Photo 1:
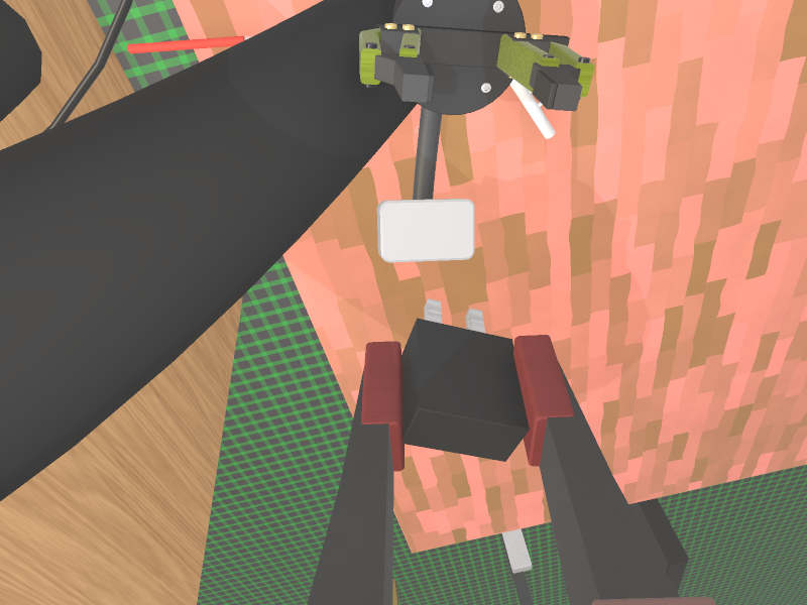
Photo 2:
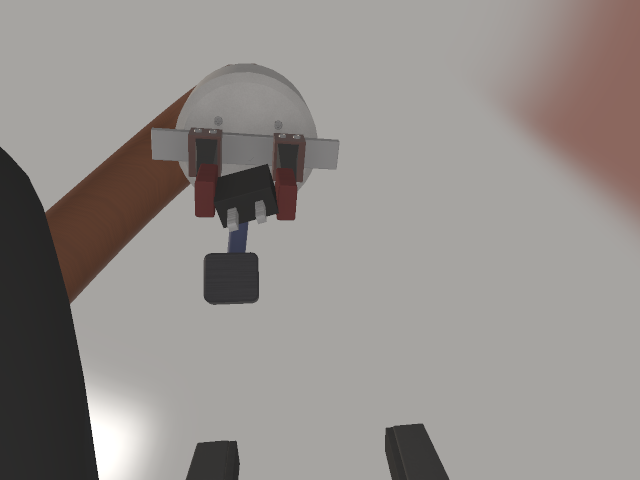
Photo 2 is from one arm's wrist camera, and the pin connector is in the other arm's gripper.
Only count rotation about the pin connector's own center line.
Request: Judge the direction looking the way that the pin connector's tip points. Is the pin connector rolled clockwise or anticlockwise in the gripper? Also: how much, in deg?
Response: clockwise, 19°
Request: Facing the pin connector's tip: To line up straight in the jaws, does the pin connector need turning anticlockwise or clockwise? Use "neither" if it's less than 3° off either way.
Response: clockwise
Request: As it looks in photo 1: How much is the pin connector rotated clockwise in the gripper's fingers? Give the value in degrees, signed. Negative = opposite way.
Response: 19
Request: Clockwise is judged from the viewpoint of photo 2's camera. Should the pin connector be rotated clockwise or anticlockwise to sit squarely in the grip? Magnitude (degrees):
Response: clockwise, 19°
